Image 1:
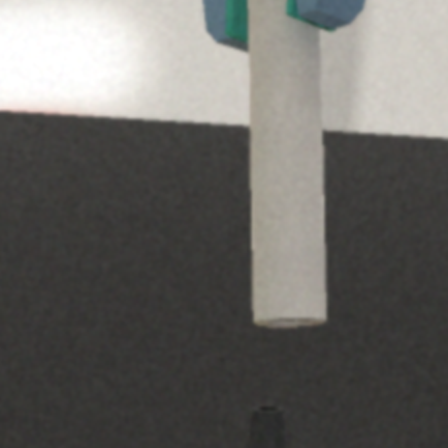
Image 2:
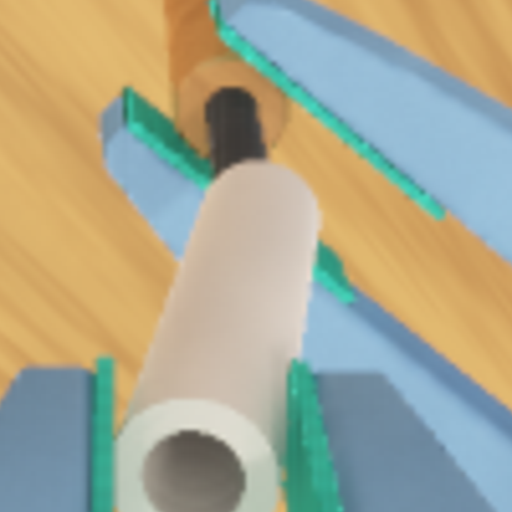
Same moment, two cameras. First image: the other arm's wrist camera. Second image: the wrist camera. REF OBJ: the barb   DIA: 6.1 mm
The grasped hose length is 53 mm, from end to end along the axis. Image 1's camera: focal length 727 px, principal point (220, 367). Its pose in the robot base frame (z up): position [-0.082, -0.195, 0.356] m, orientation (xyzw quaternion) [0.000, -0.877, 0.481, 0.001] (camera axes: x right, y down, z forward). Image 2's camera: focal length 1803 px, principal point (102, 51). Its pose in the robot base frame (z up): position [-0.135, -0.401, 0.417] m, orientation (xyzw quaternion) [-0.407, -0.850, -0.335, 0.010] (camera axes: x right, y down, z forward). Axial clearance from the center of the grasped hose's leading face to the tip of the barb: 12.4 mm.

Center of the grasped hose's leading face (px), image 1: (289, 323)
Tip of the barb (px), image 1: (267, 408)
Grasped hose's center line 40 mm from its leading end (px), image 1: (284, 58)
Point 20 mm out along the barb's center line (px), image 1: (269, 271)
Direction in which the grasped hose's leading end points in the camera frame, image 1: [0.02, 1.00, -0.04]
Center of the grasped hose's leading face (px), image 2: (260, 217)
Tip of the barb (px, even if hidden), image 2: (246, 203)
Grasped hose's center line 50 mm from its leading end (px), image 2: (198, 458)
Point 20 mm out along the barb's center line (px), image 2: (262, 297)
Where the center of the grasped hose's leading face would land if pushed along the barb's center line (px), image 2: (250, 164)
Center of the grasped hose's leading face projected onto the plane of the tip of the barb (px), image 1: (288, 405)
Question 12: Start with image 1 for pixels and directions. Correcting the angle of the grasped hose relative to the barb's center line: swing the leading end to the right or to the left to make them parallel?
Left
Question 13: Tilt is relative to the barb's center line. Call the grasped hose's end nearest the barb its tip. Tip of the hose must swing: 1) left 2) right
1
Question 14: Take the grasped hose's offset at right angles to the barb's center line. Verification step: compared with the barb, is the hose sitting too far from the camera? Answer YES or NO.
YES
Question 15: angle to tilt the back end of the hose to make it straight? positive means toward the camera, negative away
+11°
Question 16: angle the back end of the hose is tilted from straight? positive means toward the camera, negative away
-11°
